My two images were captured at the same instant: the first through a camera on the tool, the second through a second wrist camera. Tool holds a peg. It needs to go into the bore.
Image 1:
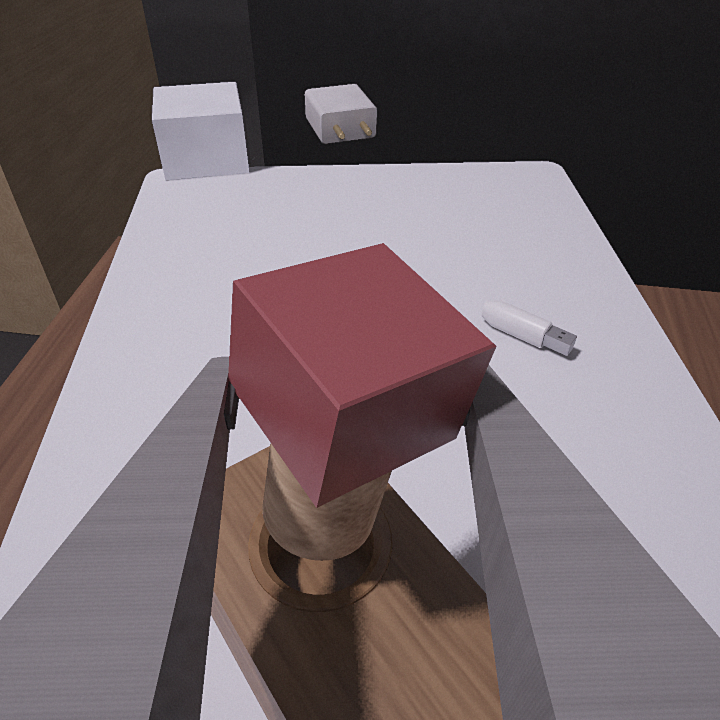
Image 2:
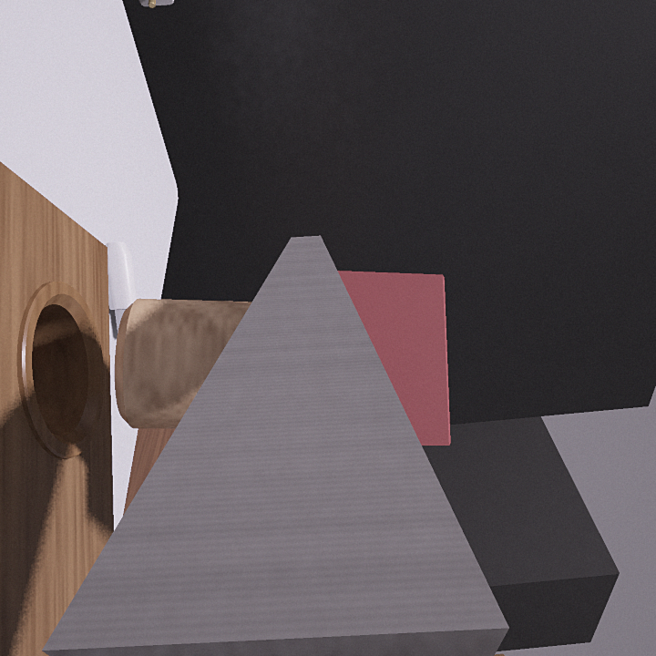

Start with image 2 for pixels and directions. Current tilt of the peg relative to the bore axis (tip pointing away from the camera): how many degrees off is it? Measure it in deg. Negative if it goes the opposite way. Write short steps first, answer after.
If it were straight, the peg would be seen about 71° from end-on
It's seen about 78° from end-on
Its tail end leans 78 - 71 = 7° away from the camera, so its tip points towards the camera
=> -7
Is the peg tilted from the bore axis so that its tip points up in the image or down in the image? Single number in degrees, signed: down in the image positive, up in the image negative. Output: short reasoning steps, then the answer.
Tip at (127, 362)
50 mm back along its center line: (360, 366)
If it were straight, that would be at (363, 341)
The difference has a component of 25.1 px down in the image
At about 4.6 px/mm, that's 25.1 / 4.6 = 5.5 mm
Its tail end leans asin(5.5 / 50) = 6° that way, so its tip points up in the image
=> -6
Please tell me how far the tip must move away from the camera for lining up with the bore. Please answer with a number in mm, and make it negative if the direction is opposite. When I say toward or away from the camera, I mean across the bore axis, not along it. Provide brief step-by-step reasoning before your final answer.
Image 2: tip at (127, 362), bore at (70, 368)
Image 1: tip at (318, 513), bore at (320, 539)
Let g be the gap along the axis, d the offset away from image 2's camera, and s the offset downward in image 2
s ≈ -0.1 mm
In image 2 it looks 11.0 mm out along the axis: 0.91 g + 0.41 d = 11.0
In image 1 it looks -0.2 mm across the axis (right is positive): 0.8 d + 0.61 s = -0.2
Solving: g = 12.2 mm, d = -0.2 mm
=> 0.2
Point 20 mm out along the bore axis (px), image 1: (317, 494)
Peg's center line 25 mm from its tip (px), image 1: (332, 450)
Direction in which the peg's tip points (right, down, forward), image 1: [-0.18, 0.72, 0.67]
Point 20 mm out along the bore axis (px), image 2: (165, 360)
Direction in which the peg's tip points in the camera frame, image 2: [-0.99, -0.02, -0.14]
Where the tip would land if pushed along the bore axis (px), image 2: (70, 368)
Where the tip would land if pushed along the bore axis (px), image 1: (319, 539)
